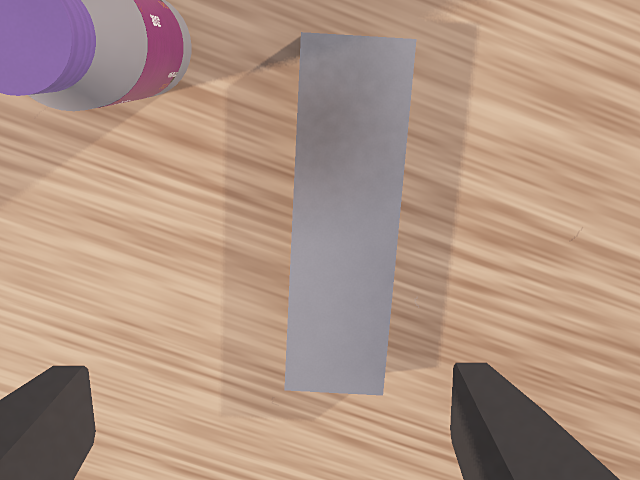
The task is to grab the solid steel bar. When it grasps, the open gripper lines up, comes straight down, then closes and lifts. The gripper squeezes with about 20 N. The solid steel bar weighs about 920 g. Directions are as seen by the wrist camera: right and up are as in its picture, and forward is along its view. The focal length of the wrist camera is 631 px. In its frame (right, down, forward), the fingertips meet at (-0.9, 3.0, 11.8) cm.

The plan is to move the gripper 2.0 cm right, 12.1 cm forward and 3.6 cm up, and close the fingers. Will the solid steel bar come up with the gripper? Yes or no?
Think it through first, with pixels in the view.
Open fingertips: (259, 223) and (437, 221)
Their height above the table: 2.8 cm
Way in: clear.
Between the pads: nothing. They close 0.8 cm short of it.
Answer: No
